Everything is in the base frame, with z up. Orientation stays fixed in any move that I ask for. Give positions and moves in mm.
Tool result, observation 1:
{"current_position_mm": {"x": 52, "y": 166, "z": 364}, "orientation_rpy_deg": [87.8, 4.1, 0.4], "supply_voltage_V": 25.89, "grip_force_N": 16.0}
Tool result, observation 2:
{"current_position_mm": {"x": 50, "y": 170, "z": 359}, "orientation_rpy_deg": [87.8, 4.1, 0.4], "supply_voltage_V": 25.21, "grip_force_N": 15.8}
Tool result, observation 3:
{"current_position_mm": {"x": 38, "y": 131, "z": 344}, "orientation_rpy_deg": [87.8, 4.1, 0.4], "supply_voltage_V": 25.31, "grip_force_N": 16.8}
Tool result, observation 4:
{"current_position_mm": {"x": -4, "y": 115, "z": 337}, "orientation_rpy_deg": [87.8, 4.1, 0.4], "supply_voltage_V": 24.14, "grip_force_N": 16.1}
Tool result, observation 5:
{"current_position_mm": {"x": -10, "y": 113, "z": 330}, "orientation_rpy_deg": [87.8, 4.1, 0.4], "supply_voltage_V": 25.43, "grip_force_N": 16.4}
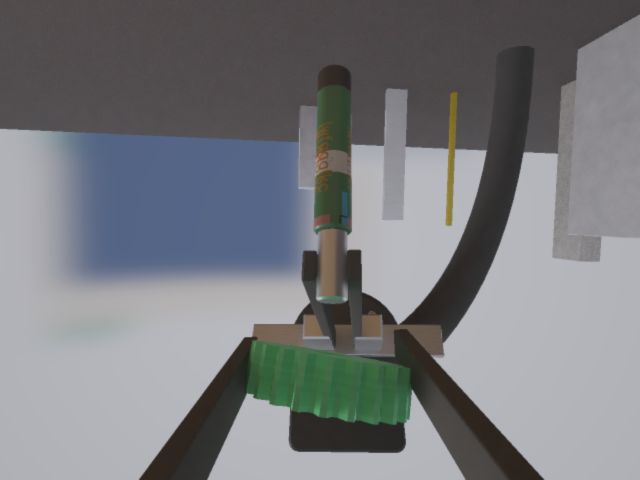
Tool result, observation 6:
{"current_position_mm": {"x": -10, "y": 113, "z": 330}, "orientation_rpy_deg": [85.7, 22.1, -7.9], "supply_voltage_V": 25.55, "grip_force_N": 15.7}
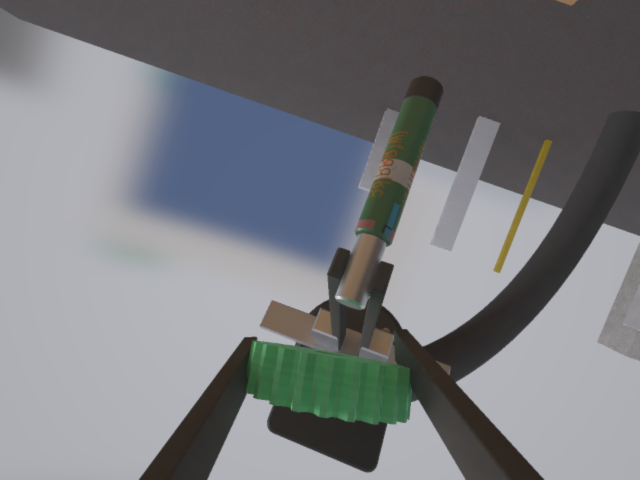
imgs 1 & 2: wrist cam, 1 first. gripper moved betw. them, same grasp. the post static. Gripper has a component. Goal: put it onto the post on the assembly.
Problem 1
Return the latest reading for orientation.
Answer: [85.7, 22.1, -7.9]
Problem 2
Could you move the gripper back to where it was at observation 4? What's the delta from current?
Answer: {"x": 6, "y": 2, "z": 7}
